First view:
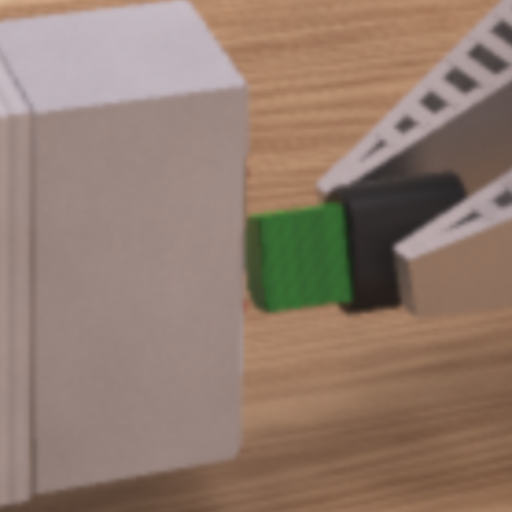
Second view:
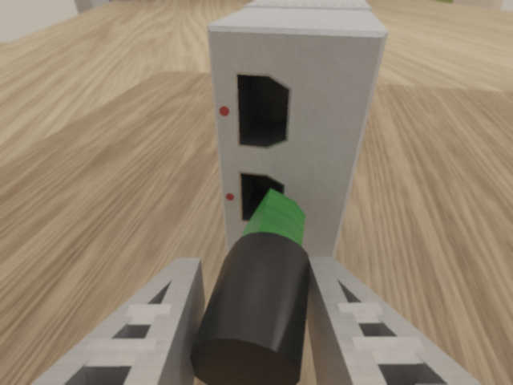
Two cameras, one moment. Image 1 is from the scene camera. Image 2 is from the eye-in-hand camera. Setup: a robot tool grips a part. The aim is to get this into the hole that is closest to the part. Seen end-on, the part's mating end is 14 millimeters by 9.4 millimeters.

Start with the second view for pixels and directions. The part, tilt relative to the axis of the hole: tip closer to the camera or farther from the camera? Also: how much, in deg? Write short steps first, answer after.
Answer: Tip at [275, 218]
30 mm back along its center line: [242, 360]
If it were straight, that would be at [243, 359]
The difference has a component of 1.1 px farther from the camera
At about 3.15 px/mm, that's 1.1 / 3.15 = 0.3 mm
Its tail end leans asin(0.3 / 30) = 1° that way, so its tip points closer to the camera
Answer: closer, 1°
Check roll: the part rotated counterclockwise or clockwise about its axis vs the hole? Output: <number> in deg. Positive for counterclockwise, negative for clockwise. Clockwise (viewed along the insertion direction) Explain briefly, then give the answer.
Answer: Across its tip, its midline runs from [256, 209] to [294, 228]
Matched to the hole, that would run from [254, 216] to [296, 221]
So it's rolled about 25° clockwise
Answer: -25
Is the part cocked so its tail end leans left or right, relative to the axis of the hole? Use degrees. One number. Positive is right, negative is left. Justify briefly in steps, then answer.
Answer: Tip at [275, 218]
30 mm back along its center line: [242, 360]
If it were straight, that would be at [243, 359]
The difference has a component of 0.2 px left
At about 7.14 px/mm, that's 0.2 / 7.14 = 0.0 mm
Its tail end leans asin(0.0 / 30) = 0° that way
Answer: 0
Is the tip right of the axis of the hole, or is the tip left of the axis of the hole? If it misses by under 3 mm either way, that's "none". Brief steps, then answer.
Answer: Tip at [275, 218], hole at [261, 200]
Gap along the axis ≈ 5.6 mm
Pushed straight in, it lands at [279, 203]
Its miss has a component of 17.8 px right
Scale that way ≈ 4.26 px/mm
Offset = 17.8 / 4.26 = 4.2 mm
Answer: right
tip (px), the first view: [253, 263]
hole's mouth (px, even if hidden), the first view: [224, 282]
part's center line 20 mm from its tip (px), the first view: [384, 244]
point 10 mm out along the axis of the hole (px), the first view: [291, 271]
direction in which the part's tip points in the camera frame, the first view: [-0.90, 0.06, -0.43]
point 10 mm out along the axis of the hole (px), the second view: [252, 229]
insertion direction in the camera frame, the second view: [0.20, -0.59, 0.78]
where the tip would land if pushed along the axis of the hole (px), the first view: [216, 269]
